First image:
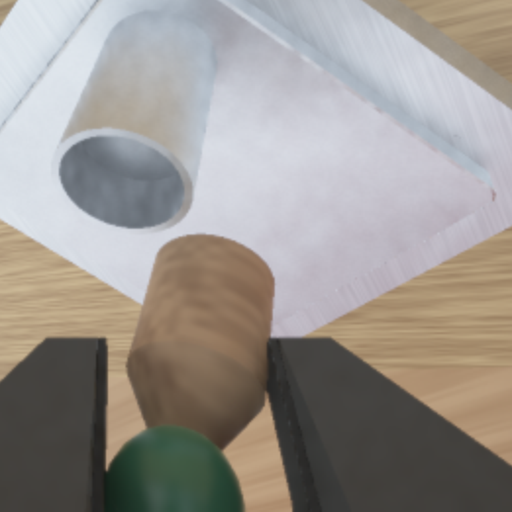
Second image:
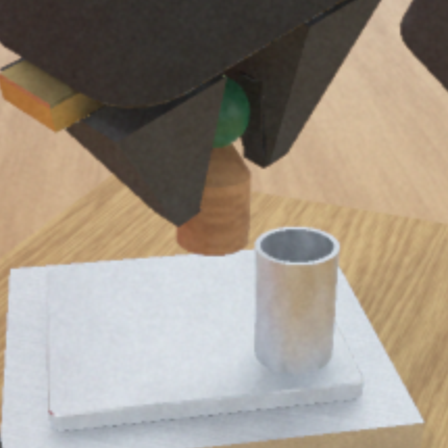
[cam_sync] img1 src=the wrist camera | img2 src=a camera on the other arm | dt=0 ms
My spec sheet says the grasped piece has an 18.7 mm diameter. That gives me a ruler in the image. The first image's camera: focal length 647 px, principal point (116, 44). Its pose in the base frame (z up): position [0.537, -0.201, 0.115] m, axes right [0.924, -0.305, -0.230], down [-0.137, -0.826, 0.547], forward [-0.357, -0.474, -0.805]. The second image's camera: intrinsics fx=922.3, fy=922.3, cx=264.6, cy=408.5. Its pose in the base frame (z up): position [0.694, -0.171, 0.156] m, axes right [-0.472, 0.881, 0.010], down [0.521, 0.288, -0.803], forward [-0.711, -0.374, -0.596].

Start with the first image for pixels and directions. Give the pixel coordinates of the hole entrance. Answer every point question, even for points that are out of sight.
(120, 184)
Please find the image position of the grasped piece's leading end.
(213, 273)
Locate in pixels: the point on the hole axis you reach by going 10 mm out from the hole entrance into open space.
(103, 237)
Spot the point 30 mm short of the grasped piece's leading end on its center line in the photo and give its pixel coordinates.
(176, 480)
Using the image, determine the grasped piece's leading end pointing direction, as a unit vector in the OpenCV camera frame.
[0.27, -0.53, 0.80]
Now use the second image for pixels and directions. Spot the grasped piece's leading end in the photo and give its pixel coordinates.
(212, 241)
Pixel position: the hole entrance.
(297, 245)
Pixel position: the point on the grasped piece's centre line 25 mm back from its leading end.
(213, 145)
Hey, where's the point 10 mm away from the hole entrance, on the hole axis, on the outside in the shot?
(298, 208)
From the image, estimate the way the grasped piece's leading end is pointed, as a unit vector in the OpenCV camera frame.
[-0.04, 0.81, 0.58]
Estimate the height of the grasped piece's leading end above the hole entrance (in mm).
0.5 mm
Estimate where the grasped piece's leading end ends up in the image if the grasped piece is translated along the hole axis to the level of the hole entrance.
(212, 242)
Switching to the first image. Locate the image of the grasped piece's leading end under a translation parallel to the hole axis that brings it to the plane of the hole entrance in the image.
(214, 270)
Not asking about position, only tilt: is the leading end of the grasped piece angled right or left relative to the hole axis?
right
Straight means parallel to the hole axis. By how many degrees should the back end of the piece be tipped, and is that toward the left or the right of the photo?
2°, toward the right.
